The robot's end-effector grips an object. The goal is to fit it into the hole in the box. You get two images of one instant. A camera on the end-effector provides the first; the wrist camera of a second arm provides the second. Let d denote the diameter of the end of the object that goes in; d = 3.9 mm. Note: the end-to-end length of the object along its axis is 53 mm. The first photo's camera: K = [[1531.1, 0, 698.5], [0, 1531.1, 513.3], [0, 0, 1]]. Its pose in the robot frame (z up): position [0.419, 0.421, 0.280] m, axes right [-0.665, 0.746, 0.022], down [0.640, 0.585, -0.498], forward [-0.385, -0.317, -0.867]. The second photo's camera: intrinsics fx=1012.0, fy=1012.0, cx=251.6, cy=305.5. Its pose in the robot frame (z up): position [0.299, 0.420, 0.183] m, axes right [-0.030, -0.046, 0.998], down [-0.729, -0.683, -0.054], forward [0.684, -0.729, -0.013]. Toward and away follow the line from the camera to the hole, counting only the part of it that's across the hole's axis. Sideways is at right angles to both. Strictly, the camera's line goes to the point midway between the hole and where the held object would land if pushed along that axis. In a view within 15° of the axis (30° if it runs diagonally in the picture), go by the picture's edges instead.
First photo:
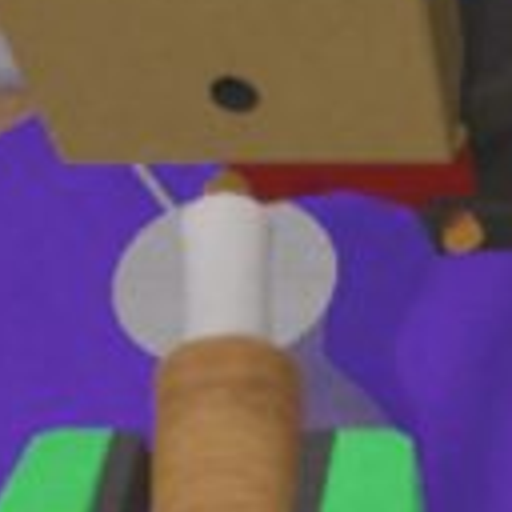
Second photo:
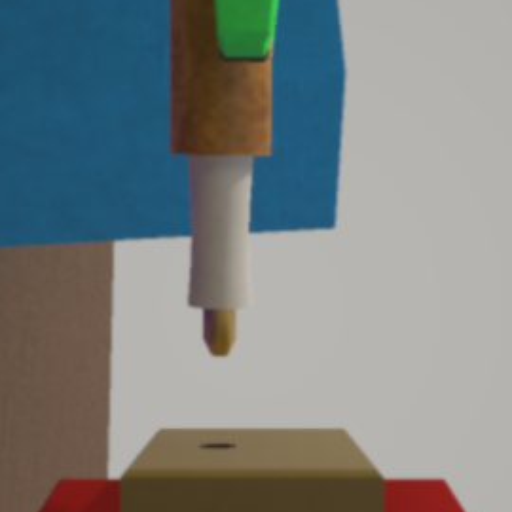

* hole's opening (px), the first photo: (234, 95)
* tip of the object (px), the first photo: (227, 177)
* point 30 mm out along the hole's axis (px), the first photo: (179, 349)
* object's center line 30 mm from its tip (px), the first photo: (230, 449)
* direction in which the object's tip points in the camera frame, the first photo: [-0.18, -0.82, 0.54]
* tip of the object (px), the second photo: (219, 354)
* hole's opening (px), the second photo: (217, 446)
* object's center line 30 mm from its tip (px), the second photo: (220, 94)
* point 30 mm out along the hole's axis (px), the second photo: (217, 193)
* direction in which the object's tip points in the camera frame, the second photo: [-0.01, 0.99, 0.15]
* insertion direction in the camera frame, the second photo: [0.00, 1.00, -0.01]
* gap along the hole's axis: 10.8 mm
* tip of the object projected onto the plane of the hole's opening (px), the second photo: (219, 447)
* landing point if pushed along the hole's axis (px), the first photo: (245, 92)
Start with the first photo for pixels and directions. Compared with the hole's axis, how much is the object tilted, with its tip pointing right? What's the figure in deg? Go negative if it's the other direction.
-8.3
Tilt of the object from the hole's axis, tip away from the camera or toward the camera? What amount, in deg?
away, 3.9°
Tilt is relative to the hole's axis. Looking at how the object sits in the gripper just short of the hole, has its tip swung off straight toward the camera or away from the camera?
Its tip has swung 3.9° away from the camera.
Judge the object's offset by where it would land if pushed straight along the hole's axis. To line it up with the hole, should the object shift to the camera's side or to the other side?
the other side
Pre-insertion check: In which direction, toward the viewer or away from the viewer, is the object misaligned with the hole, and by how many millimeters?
Toward the viewer, 0.7 mm
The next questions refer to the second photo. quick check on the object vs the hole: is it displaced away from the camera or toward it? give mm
toward the camera, 1.1 mm
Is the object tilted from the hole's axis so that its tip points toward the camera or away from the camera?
away
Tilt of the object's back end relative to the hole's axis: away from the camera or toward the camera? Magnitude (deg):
toward, 9.1°
